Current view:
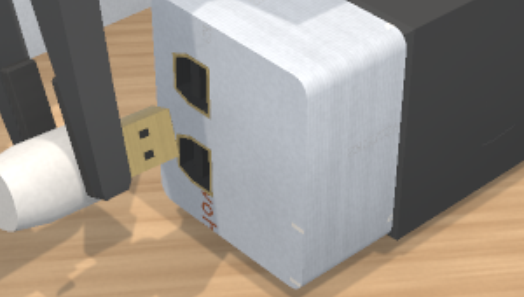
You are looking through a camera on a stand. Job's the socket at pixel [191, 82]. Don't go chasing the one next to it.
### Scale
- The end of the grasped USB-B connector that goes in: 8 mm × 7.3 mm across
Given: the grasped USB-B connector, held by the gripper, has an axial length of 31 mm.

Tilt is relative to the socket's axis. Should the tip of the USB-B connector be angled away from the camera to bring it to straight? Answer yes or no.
no
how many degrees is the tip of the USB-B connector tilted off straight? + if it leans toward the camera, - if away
-3°
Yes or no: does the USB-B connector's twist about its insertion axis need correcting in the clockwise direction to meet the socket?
Yes
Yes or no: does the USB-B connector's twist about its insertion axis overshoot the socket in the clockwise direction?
No
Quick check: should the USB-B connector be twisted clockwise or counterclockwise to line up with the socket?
clockwise
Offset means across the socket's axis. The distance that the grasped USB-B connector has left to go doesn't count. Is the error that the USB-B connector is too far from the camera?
Yes
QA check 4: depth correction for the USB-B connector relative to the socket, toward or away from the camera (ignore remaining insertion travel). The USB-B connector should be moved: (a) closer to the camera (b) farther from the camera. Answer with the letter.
a
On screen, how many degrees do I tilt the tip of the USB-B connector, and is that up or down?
2°, up
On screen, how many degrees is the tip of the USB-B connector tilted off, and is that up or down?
2°, down
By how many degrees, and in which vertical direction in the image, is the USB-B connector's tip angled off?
2° down
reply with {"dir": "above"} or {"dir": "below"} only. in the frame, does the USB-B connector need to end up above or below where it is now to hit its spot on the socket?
{"dir": "above"}
